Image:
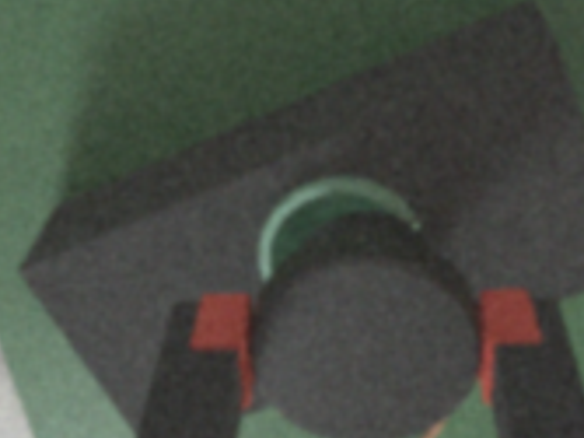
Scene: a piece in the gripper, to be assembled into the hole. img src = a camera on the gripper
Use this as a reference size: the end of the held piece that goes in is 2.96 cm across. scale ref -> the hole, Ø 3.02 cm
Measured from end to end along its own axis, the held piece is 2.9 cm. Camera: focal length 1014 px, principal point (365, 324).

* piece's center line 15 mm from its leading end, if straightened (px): (366, 311)
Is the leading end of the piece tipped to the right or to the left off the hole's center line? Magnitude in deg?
right, 1 degree
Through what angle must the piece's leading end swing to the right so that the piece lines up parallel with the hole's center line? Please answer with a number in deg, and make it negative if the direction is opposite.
-1
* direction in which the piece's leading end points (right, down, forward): [0.00, -0.57, 0.82]
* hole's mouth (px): (342, 260)
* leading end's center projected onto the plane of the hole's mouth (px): (366, 260)
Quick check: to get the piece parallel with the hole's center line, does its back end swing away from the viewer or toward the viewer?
toward
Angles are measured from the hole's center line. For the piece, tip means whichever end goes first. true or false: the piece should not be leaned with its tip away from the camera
false
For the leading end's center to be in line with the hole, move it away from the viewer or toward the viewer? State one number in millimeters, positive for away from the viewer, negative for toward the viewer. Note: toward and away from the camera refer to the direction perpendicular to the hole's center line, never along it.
0.0
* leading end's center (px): (366, 271)
